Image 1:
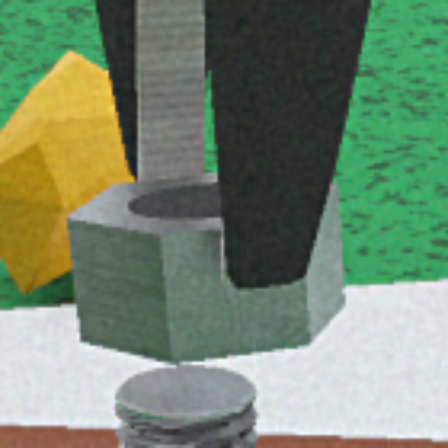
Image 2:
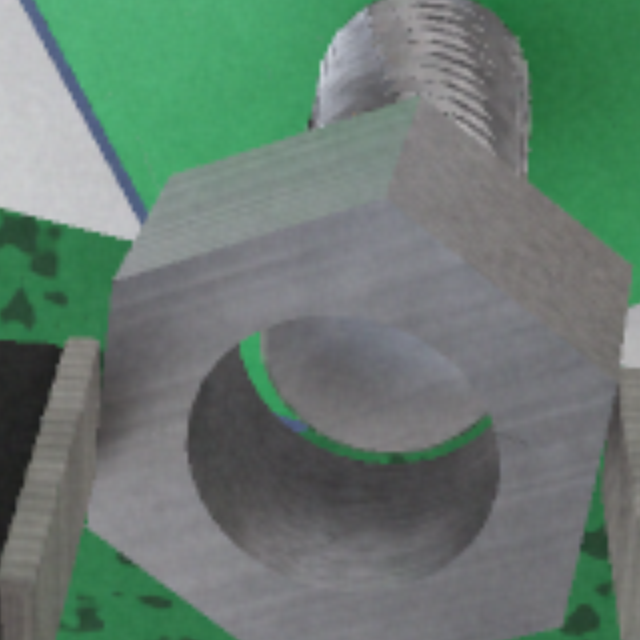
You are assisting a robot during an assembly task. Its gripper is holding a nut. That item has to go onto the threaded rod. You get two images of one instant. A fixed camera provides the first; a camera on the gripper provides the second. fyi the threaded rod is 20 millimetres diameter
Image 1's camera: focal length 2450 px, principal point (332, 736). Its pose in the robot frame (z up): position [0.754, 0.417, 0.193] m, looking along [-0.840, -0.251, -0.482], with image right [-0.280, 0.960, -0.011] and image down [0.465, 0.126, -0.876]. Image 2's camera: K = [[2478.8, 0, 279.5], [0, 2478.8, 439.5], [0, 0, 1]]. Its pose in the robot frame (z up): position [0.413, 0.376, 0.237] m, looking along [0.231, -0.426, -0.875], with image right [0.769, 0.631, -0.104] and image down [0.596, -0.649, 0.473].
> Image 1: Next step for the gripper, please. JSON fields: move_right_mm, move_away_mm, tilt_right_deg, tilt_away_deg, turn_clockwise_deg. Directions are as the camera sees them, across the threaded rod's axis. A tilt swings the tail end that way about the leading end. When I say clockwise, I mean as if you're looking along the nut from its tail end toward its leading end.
{"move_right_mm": -4.3, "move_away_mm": -1.6, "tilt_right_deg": 3, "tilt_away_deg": -4, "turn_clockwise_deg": 0}
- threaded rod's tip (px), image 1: (185, 388)
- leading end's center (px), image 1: (214, 325)
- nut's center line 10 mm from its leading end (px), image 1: (208, 252)
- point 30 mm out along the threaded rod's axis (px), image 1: (176, 171)
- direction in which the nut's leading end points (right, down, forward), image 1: [0.06, 0.90, 0.43]
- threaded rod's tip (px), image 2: (387, 343)
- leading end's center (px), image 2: (380, 337)
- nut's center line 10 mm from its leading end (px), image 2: (358, 405)
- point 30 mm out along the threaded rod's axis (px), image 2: (356, 553)
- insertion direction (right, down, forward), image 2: [0.10, -0.47, 0.87]
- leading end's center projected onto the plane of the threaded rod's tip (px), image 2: (387, 287)
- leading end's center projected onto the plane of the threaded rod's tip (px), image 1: (216, 383)
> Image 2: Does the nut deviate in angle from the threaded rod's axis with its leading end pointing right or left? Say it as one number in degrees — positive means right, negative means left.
+4
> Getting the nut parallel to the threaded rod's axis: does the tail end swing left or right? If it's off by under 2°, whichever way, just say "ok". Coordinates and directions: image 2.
right
